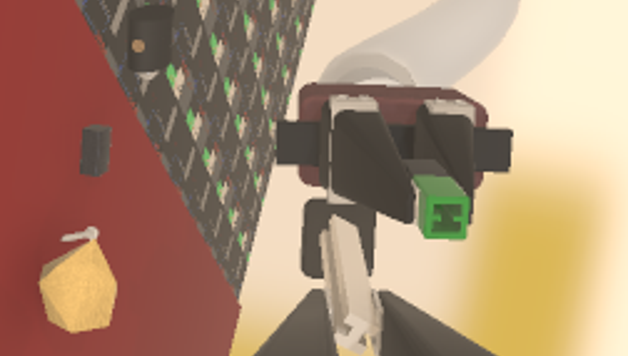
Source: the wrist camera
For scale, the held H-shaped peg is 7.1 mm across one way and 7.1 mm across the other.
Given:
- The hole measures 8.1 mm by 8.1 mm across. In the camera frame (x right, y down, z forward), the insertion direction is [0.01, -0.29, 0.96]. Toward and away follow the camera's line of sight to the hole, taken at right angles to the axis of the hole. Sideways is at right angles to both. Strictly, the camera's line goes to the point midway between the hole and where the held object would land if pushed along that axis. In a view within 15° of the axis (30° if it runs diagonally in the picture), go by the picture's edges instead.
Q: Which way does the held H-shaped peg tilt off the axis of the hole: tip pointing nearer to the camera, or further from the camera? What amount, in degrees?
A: 4 degrees nearer
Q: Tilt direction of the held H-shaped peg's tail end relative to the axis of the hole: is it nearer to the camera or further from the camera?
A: Further
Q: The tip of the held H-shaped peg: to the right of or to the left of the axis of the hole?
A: Left
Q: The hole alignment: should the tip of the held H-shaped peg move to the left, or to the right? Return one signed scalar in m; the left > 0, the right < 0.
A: -0.0280
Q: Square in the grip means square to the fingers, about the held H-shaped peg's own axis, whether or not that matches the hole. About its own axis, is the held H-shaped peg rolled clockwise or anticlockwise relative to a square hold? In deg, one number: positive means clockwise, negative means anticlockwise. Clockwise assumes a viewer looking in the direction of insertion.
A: 28
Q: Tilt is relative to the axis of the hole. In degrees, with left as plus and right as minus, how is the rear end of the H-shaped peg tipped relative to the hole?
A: +2°
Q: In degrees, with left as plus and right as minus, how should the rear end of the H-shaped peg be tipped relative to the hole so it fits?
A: -2°
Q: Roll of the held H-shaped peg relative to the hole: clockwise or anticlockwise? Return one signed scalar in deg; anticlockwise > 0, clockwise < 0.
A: -28
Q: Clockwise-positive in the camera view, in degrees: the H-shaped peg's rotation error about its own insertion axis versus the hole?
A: 28°
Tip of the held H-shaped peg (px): [338, 231]
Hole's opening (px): [447, 218]
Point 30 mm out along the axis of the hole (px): [469, 251]
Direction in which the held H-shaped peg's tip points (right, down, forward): [0.01, -0.36, 0.93]
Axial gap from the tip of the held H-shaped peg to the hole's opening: 0.0079 m
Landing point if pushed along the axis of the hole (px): [336, 223]
